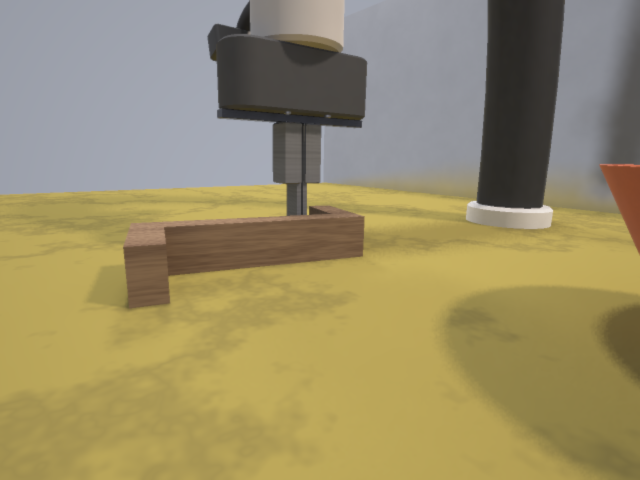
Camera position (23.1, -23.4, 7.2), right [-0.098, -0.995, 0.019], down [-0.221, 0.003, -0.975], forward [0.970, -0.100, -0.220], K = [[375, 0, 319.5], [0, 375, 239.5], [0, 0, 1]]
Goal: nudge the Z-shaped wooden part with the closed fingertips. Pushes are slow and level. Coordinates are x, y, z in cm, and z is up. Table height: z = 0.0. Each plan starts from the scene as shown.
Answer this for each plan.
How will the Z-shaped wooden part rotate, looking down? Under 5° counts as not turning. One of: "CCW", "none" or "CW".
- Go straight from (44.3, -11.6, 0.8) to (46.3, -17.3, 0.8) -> none
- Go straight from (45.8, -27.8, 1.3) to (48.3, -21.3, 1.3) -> CCW
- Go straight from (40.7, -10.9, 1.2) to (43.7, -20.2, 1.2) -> CCW
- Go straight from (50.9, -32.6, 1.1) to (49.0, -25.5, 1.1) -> none
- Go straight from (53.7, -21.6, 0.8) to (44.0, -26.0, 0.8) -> CW
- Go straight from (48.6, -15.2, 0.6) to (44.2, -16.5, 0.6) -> CCW
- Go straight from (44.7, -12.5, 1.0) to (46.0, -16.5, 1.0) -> none
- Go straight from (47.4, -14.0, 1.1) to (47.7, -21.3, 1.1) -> CCW
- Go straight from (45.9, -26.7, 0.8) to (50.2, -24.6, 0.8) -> CCW
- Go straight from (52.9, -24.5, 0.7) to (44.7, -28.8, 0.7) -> CW
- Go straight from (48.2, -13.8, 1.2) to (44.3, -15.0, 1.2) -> CCW
